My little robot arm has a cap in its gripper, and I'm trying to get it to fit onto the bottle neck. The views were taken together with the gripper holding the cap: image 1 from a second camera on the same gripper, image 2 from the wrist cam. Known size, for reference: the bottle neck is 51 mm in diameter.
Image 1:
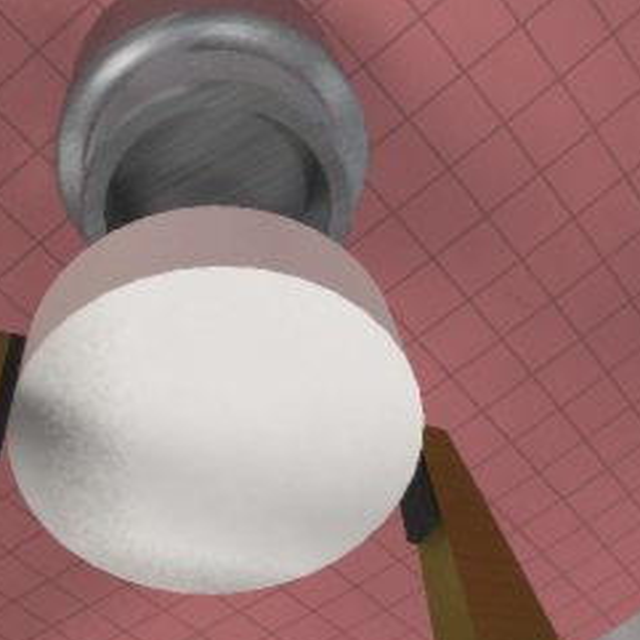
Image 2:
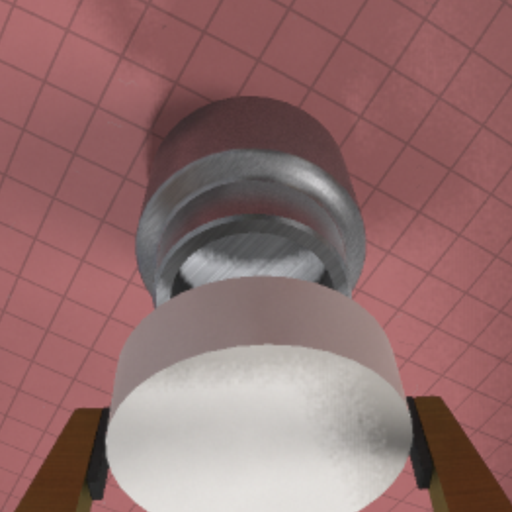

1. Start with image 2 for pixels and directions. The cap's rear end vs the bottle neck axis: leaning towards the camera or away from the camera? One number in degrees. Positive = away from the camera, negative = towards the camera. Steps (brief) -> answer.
If it were straight, the cap would be seen about 44° from end-on
It's seen about 46° from end-on
Its rear end leans 46 - 44 = 2° away from the camera, so its leading end points towards the camera
=> 2
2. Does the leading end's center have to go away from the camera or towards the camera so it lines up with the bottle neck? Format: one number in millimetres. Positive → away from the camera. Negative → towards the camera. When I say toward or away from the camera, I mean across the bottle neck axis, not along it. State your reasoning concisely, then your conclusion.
Image 2: leading end at [256, 387], bottle neck at [252, 303]
Image 1: leading end at [212, 376], bottle neck at [218, 214]
Let g be the gap along the axis, d the offset away from image 2's camera, and s the offset to the right in image 2
s ≈ 0.2 mm
In image 2 it looks 16.8 mm out along the axis: 0.6 g + 0.8 d = 16.8
In image 1 it looks 24.2 mm out along the axis: 0.46 g - 0.82 d - 0.35 s = 24.2
Solving: g = 38.6 mm, d = -7.9 mm
=> 7.9
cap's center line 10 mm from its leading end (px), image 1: [214, 416]
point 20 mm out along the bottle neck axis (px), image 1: [224, 270]
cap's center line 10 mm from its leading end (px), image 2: [258, 424]
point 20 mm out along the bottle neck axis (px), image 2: [254, 355]
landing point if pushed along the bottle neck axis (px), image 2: [252, 277]
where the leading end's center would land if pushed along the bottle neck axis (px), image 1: [204, 251]
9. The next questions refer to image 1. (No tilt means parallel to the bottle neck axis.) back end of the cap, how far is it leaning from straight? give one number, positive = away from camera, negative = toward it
-3°
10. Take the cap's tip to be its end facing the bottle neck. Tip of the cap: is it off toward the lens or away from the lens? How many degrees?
Away from the lens, 3°
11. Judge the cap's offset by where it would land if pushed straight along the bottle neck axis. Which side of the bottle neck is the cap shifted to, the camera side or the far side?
The far side, 7.4 mm.
